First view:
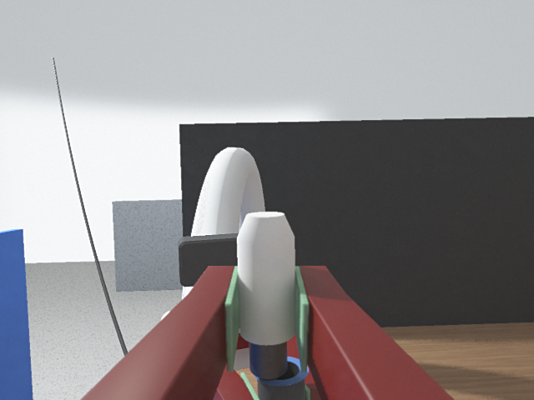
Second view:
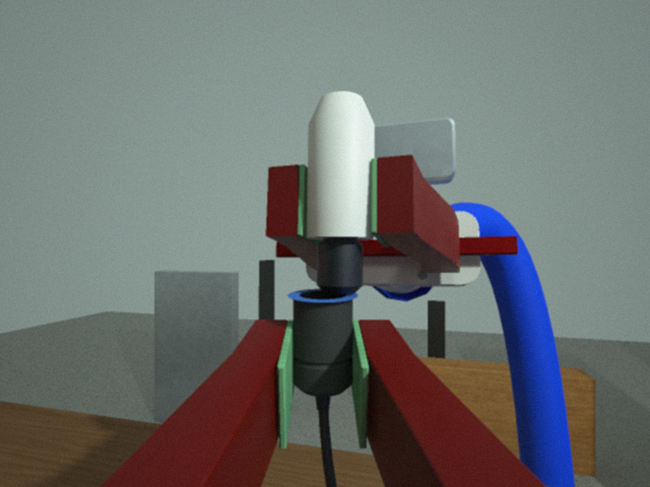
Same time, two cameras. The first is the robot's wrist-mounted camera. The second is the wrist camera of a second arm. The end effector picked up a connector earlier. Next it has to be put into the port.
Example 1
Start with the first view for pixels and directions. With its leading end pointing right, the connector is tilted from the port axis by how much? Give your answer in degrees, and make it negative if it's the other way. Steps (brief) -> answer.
Leading end at (268,372)
50 mm back along its center line: (265,216)
If it were straight, that would be at (262,215)
The difference has a component of 3.2 px right
At about 3.2 px/mm, that's 3.2 / 3.2 = 1.0 mm
Its back end leans asin(1.0 / 50) = 1° that way, so its leading end points left
Answer: -1

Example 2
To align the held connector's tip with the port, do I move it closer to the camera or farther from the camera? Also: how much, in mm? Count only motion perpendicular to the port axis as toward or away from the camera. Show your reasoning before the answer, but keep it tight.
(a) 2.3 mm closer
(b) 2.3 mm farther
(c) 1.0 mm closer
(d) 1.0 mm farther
The first view: leading end at (268,372), port at (280,369)
The second view: leading end at (339,292), port at (322,295)
Let g be the gap along the axis, d the offset away from the first view's camera, and s the offset to the right in the first view
s ≈ -3.9 mm
In the first view it looks -0.6 mm out along the axis: 0.89 g + 0.46 d + 0.01 s = -0.6
In the second view it looks 0.7 mm out along the axis: 0.98 g - 0.18 d + 0.06 s = 0.7
Solving: g = 0.5 mm, d = -2.3 mm
Answer: b

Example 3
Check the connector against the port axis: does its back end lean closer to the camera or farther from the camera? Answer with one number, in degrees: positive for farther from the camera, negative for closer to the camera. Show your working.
If it were straight, the connector would be seen about 62° from end-on
It's seen about 56° from end-on
Its back end leans 62 - 56 = 6° closer to the camera, so its leading end points farther from the camera
Answer: -6

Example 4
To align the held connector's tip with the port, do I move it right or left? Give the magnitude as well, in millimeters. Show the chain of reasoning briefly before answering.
Leading end at (268,372), port at (280,369)
Gap along the axis ≈ 0.5 mm
Pushed straight in, it lands at (268,373)
Its miss has a component of 12.0 px left
Scale that way ≈ 3.11 px/mm
Offset = 12.0 / 3.11 = 3.9 mm
Answer: 3.9 mm right
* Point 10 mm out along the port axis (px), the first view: (279,338)
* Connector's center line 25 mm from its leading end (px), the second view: (340,196)
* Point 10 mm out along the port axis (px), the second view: (322,256)
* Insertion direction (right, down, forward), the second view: [0.00, 1.00, 0.06]
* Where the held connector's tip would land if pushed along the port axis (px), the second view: (339,294)

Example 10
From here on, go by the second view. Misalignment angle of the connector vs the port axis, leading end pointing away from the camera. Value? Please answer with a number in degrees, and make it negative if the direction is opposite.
-6

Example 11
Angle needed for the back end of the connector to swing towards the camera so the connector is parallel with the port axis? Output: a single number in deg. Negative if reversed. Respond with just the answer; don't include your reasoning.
6
